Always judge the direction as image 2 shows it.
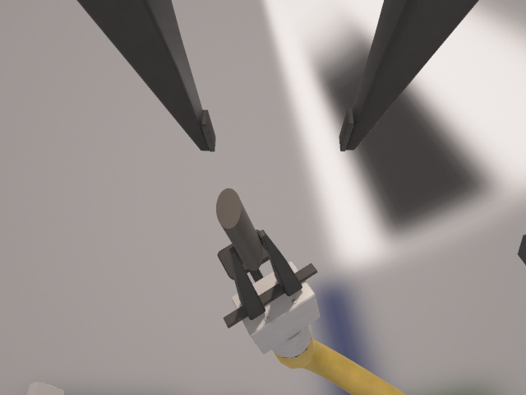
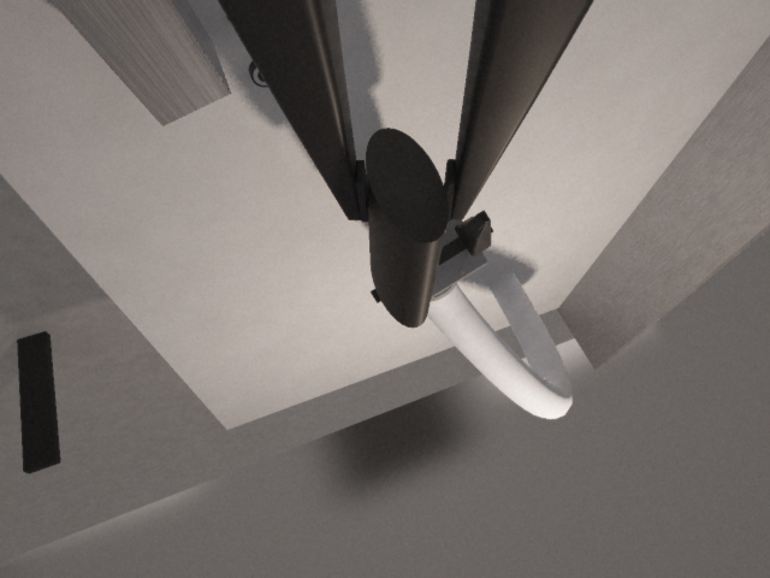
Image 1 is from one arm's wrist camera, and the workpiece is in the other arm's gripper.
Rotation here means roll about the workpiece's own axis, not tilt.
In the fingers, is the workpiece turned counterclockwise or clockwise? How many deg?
19 degrees counterclockwise
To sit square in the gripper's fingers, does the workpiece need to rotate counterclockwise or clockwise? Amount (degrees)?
19 degrees clockwise
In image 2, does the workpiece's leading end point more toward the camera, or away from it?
away
